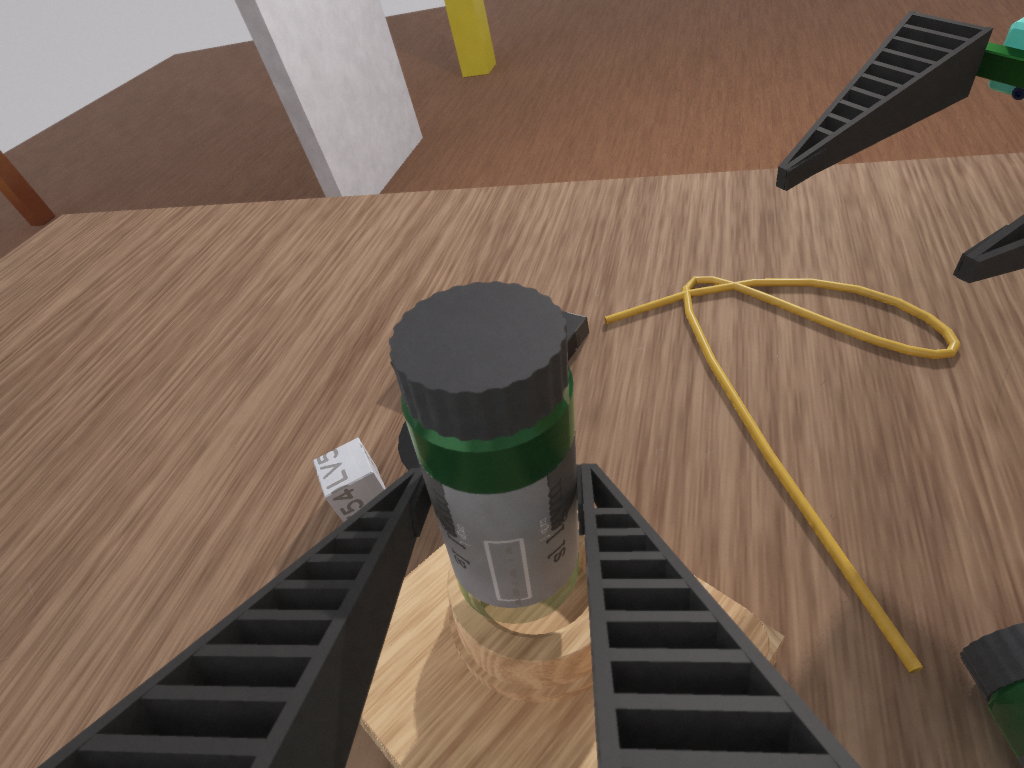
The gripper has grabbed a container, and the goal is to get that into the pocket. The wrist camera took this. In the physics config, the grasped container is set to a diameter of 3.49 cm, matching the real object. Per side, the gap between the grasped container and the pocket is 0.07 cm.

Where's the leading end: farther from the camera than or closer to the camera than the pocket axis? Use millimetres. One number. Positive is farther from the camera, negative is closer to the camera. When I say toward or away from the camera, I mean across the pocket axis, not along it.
-4
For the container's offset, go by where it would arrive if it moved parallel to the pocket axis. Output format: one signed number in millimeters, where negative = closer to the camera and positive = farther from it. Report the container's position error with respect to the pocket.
-4
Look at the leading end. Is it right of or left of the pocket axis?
Left
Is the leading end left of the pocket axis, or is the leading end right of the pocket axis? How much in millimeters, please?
5 mm left
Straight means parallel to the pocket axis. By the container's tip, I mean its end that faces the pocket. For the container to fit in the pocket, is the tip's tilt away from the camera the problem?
Yes
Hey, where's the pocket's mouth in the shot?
x=534, y=573
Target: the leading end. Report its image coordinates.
x=517, y=566
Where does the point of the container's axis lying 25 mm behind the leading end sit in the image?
x=509, y=516
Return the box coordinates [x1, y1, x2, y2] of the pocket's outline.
[475, 524, 595, 630]
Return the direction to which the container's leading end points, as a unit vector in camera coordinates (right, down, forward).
[0.10, 0.73, 0.68]
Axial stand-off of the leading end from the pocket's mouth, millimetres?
11 mm
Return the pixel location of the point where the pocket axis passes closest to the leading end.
x=532, y=552
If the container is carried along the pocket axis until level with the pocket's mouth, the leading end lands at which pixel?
x=520, y=587
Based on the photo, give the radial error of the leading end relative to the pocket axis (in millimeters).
6
